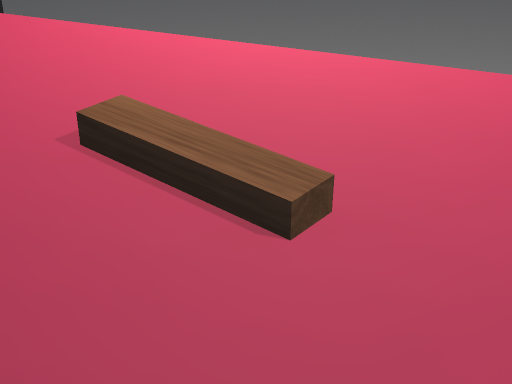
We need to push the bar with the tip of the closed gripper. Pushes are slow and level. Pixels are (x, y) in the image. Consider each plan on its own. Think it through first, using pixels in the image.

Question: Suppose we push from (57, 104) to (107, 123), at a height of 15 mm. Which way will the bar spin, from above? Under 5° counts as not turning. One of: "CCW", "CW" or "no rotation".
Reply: Center of mass: (195, 158)
The line of the push goes through the center of mass.
That leaves almost no lever to turn it.
Answer: no rotation

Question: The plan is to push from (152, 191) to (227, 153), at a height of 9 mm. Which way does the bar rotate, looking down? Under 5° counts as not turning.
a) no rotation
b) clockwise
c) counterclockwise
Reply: Center of mass: (195, 158)
Looking along the push, its line passes 5 mm right of the center of mass.
Pushing on the right turns it counterclockwise.
Answer: c

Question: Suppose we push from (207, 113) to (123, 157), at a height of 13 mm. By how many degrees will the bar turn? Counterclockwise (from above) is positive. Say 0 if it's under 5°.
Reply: Center of mass: (195, 158)
Looking along the push, its line passes 42 mm right of the center of mass.
Pushing on the right turns it counterclockwise.
Answer: 32

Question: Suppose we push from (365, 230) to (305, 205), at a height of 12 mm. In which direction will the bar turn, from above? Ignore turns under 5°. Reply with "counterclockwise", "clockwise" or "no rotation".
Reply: Center of mass: (195, 158)
The line of the push goes through the center of mass.
That leaves almost no lever to turn it.
Answer: no rotation
